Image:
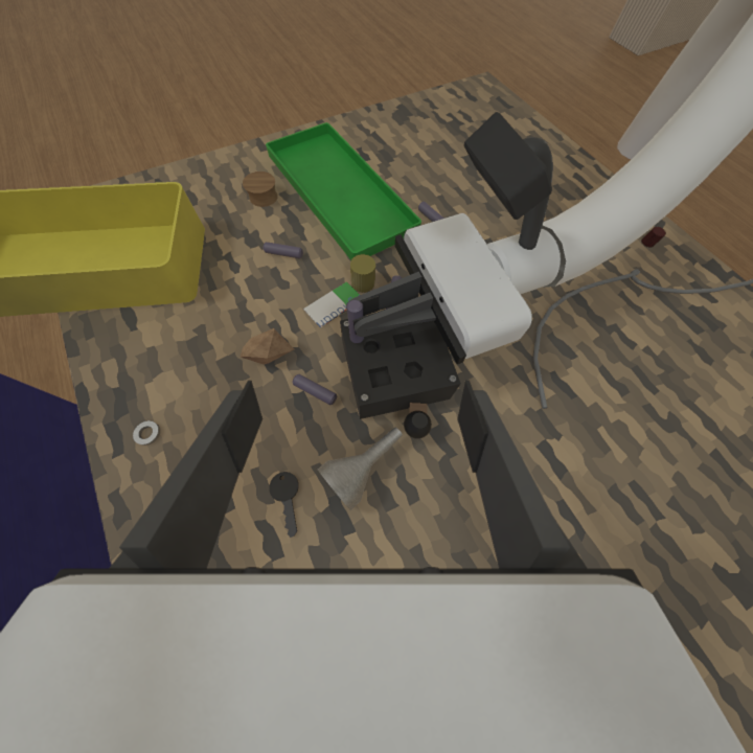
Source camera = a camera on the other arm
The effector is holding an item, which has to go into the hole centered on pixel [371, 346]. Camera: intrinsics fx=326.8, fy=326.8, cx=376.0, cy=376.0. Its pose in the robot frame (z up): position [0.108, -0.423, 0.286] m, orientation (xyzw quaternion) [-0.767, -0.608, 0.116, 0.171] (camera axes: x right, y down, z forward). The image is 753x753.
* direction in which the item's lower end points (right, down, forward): [-0.01, 0.49, 0.87]

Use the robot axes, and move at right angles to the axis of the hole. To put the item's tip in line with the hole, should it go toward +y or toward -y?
+y

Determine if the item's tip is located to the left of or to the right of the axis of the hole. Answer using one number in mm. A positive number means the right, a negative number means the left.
-13

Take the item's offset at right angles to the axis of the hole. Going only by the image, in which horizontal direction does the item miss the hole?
Leftward
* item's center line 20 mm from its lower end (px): (355, 323)

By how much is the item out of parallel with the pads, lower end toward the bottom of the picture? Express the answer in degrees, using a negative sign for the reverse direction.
5.7

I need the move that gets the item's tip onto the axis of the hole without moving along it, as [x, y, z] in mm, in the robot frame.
[8.2, 11.1, 0.0]
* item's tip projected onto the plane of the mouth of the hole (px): (357, 340)
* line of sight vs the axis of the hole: 29.1 degrees

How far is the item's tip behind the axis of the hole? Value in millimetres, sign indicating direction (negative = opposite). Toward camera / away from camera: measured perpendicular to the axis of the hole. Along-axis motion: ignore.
6

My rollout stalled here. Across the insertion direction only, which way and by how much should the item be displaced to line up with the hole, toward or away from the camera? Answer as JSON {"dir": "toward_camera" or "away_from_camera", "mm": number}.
{"dir": "toward_camera", "mm": 6}
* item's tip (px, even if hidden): (357, 338)

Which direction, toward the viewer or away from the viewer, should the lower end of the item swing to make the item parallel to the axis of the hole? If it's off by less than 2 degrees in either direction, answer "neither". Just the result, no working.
away
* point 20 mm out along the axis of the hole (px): (372, 334)

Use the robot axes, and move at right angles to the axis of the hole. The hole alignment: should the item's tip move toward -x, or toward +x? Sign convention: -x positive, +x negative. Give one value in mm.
-8

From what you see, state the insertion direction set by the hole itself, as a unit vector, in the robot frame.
[0.00, 0.00, -1.00]
